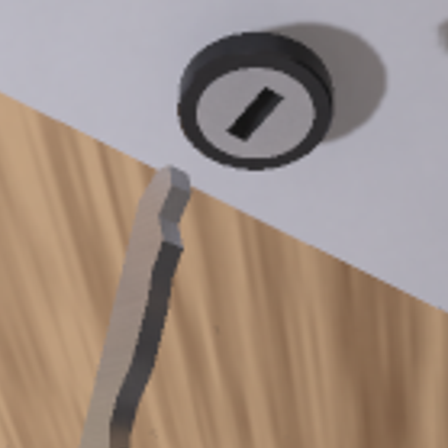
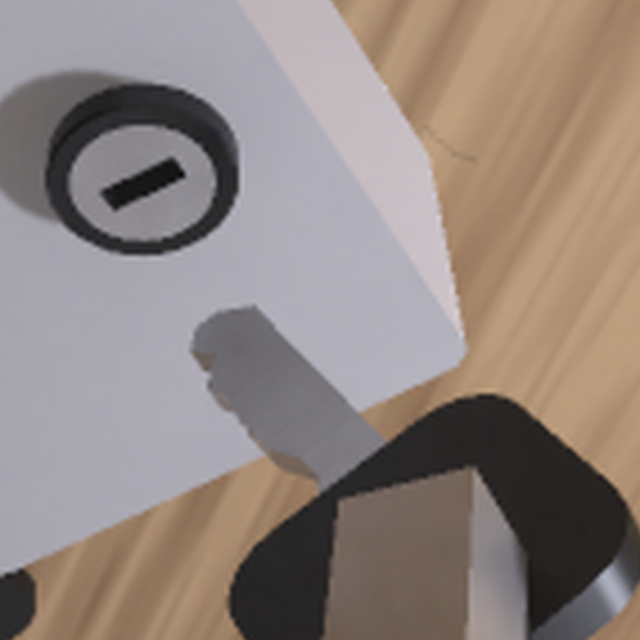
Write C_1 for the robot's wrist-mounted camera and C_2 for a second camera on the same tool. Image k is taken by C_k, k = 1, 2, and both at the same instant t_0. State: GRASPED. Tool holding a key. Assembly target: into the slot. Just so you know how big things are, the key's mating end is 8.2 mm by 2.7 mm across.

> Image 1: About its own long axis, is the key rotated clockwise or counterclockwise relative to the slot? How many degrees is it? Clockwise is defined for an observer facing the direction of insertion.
clockwise, 4°
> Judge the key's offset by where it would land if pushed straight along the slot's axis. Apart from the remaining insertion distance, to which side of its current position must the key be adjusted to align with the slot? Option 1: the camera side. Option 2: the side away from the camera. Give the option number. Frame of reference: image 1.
2
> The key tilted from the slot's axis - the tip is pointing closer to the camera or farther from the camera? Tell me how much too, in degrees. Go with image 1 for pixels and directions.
closer, 23°
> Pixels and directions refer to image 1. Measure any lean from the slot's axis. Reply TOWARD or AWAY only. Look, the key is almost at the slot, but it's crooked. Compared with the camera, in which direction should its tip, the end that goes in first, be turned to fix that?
AWAY
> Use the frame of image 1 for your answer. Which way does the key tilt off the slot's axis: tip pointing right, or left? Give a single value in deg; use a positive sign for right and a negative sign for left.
9
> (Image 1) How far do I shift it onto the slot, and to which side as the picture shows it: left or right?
9 mm to the right
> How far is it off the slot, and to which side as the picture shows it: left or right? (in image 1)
9 mm to the left
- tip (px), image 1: [172, 172]
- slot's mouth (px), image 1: [255, 114]
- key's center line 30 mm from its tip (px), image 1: [113, 425]
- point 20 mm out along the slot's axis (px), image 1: [253, 228]
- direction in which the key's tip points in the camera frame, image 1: [0.23, -0.91, 0.36]
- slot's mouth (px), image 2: [143, 183]
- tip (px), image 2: [213, 329]
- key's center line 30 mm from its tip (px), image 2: [338, 468]
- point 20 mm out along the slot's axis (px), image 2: [138, 312]
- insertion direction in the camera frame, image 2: [-0.17, -0.51, 0.84]
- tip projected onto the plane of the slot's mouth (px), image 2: [211, 237]
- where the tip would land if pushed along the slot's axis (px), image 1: [179, 93]
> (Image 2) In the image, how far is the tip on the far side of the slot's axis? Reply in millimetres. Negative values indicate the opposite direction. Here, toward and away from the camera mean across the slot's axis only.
7
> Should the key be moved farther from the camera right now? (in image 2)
No
